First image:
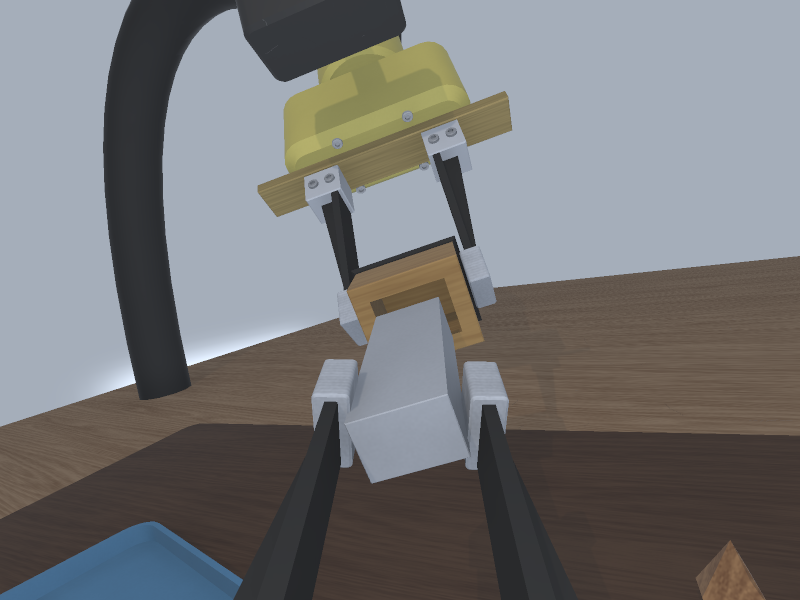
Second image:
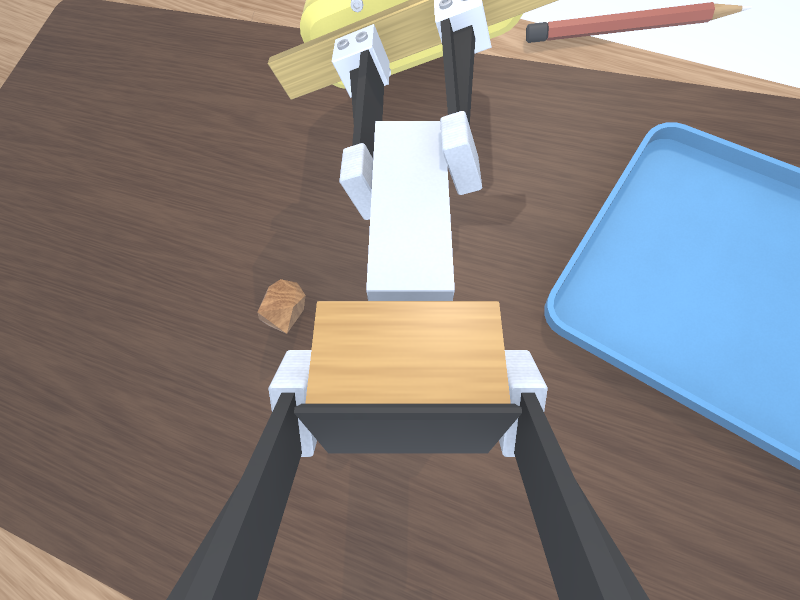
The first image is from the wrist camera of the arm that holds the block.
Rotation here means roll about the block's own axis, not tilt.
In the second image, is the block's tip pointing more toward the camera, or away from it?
Toward

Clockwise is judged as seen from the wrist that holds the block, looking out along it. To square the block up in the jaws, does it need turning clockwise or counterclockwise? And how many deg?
Clockwise, 20 degrees

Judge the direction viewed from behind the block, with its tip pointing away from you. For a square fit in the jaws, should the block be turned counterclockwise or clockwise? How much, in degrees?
Clockwise, 20 degrees

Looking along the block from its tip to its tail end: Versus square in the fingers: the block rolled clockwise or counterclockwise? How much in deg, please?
Clockwise, 20 degrees

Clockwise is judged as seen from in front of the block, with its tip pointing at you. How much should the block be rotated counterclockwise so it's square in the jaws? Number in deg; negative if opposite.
+20
